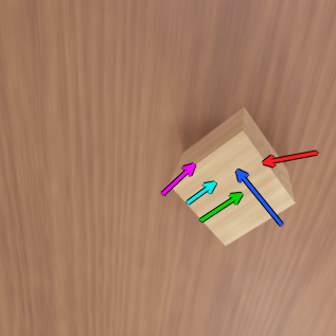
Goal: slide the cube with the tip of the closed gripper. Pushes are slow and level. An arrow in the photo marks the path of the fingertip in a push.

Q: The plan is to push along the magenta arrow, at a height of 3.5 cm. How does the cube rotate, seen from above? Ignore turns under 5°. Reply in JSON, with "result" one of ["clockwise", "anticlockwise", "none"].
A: {"result": "clockwise"}
